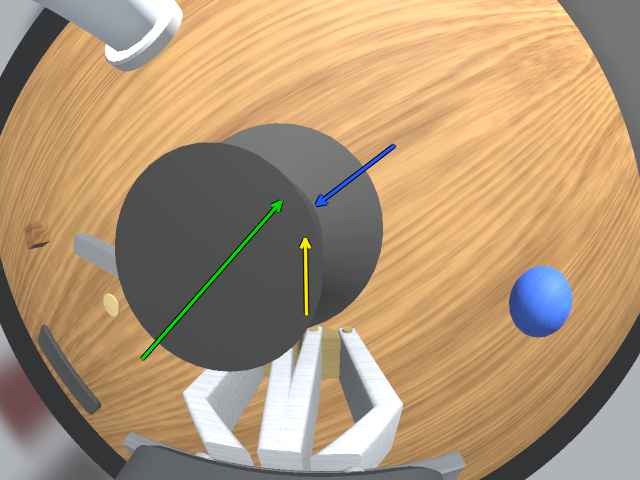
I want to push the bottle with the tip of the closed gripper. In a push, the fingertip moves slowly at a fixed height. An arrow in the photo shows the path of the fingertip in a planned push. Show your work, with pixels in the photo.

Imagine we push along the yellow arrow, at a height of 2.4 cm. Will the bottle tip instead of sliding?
Center of mass: [291, 222]
Path: [306, 314] to [305, 239]
The push is 2.4 cm up, and the edge of the base is 3.1 cm past the center of mass.
Tipping takes table friction over about 1.3, and most tables have less.
Answer: No.
